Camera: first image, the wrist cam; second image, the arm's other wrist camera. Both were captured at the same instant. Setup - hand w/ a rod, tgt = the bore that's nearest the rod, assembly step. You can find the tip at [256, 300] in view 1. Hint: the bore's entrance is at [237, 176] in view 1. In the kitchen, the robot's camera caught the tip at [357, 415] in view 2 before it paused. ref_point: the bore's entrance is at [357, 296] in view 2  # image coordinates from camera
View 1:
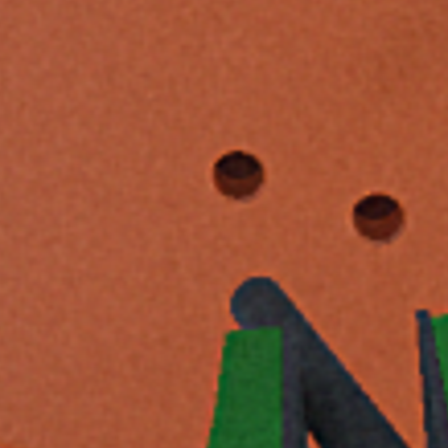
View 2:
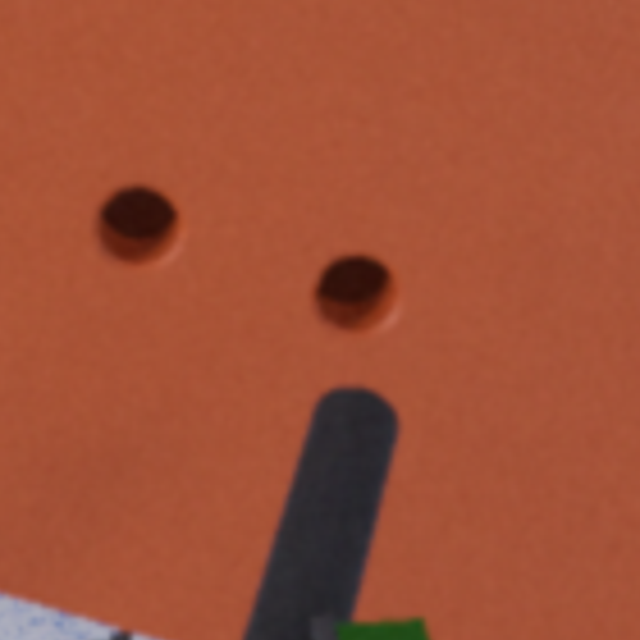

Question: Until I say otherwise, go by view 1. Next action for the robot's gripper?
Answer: Swing the rod's tail end 14.4° left and 12.3° away from the camera, pivoting on its tip. Shift the rod 3.7 mm left and 2.4 mm towards the camera. Then slide it straight in.
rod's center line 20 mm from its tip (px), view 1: [296, 356]
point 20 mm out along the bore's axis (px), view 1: [232, 239]
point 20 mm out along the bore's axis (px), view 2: [381, 381]
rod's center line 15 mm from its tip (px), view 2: [326, 528]
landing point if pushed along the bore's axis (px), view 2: [322, 271]
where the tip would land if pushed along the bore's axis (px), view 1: [260, 192]
